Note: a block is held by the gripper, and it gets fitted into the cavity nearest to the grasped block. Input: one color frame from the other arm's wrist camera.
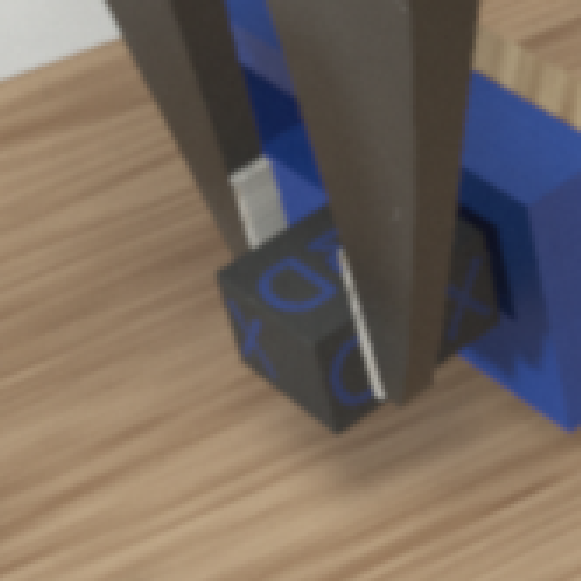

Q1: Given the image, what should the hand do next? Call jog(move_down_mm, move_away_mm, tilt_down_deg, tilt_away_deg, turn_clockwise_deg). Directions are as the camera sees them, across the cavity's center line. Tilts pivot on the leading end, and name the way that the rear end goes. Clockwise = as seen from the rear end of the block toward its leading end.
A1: jog(0.3, 0.1, 0, 1, 0)
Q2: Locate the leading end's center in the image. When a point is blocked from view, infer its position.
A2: (442, 244)
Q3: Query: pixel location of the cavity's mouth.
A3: (454, 240)
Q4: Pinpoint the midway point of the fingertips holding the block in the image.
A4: (341, 347)
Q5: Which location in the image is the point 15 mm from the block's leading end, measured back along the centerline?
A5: (342, 310)
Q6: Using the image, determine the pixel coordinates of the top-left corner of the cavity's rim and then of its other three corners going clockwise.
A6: (392, 158), (498, 225), (517, 322), (414, 253)
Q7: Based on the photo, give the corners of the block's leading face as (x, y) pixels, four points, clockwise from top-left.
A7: (383, 167), (484, 231), (502, 322), (403, 256)
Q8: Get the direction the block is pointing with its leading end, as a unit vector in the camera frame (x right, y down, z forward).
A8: [0.69, -0.48, 0.54]
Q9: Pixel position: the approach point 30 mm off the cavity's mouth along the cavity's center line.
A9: (248, 376)
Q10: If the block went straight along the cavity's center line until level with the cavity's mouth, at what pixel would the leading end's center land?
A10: (453, 237)
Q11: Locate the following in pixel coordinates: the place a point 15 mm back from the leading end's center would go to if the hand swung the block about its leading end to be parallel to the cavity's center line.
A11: (342, 310)
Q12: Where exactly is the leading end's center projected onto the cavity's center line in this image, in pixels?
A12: (443, 247)
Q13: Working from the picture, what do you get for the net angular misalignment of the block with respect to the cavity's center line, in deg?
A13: 0.6
